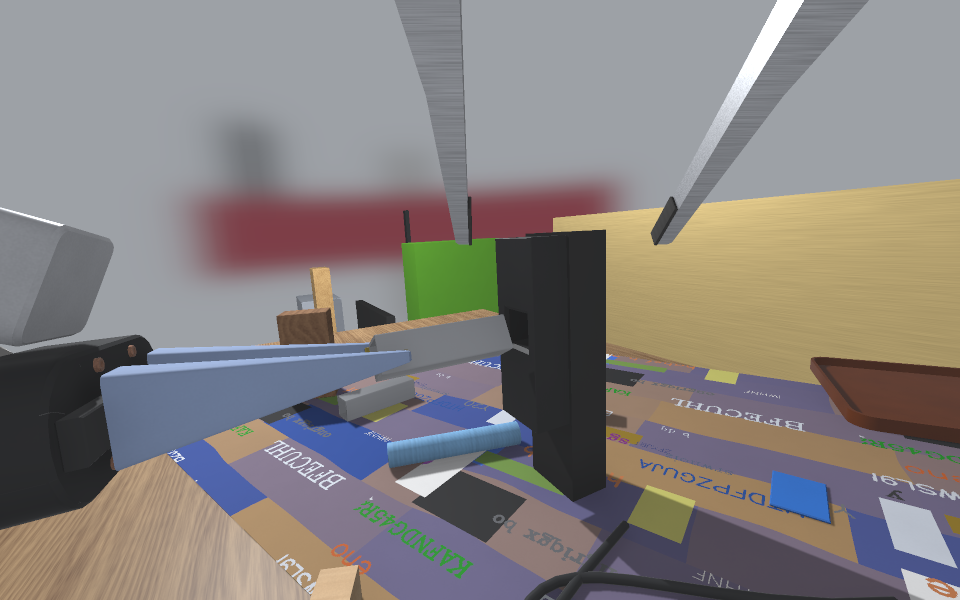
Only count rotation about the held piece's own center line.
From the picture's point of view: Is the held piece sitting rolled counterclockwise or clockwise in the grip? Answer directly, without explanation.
counterclockwise
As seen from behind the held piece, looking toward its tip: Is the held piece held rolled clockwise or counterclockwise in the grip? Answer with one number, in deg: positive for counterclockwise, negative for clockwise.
22
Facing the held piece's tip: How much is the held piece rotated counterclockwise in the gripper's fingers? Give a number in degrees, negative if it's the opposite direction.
-22
